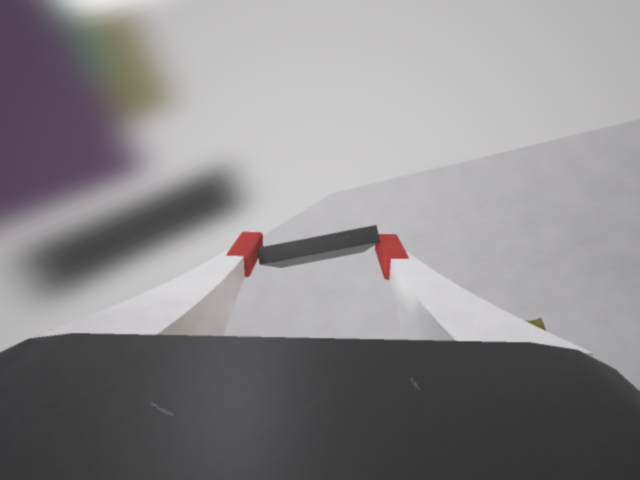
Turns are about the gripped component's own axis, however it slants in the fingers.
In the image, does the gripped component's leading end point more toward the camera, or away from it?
away
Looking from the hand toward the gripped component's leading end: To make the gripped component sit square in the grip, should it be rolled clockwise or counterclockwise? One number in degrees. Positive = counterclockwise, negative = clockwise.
-12
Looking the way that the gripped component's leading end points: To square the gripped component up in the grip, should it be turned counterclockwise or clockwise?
clockwise
